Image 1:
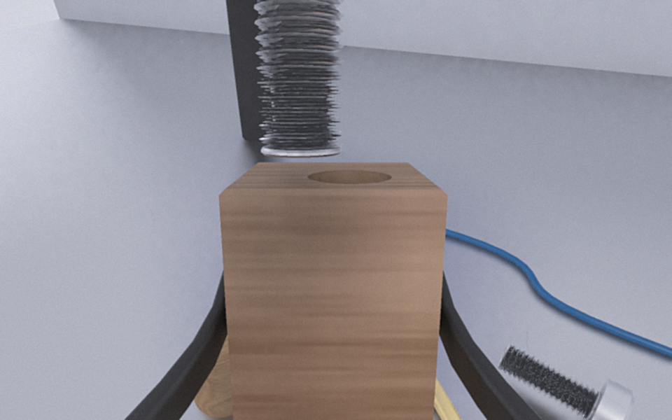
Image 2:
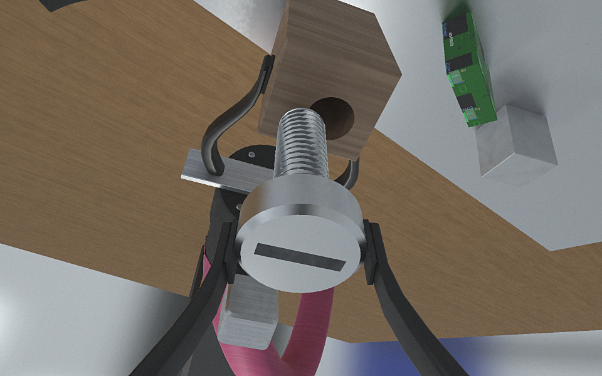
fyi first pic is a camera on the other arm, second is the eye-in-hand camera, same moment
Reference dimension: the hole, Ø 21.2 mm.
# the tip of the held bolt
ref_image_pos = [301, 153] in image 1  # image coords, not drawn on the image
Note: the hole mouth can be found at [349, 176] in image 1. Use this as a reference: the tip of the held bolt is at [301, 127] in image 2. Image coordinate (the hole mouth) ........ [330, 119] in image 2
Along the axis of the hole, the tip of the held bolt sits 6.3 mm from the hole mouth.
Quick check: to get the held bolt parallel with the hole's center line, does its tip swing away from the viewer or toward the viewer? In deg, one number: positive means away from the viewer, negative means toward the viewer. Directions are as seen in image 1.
0
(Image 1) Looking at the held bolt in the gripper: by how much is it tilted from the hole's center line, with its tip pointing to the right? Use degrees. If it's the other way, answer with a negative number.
0
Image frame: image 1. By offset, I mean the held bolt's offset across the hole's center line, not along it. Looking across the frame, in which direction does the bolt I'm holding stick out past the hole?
To the left.
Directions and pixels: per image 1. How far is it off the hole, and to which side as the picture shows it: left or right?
12 mm to the left
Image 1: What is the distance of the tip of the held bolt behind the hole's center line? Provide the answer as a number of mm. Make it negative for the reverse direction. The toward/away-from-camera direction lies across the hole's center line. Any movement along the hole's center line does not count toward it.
-4
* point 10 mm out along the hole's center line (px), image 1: [349, 136]
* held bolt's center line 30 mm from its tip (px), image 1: [299, 18]
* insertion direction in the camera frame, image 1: [0.00, 0.97, 0.24]
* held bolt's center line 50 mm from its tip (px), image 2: [300, 208]
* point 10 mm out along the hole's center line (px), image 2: [331, 131]
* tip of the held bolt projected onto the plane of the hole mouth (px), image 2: [301, 119]
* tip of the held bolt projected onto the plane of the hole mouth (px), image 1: [302, 179]
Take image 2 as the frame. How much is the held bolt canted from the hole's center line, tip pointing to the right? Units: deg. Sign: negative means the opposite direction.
0
